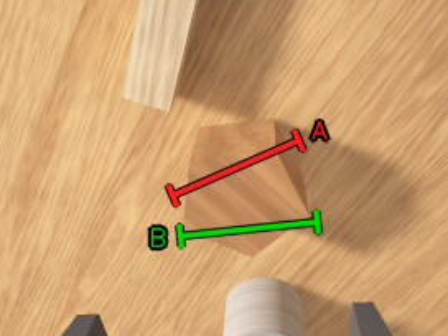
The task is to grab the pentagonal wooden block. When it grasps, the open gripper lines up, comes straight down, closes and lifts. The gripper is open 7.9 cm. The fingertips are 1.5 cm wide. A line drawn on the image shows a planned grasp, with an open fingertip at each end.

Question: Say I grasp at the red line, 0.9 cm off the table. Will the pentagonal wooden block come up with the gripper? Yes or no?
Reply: Yes
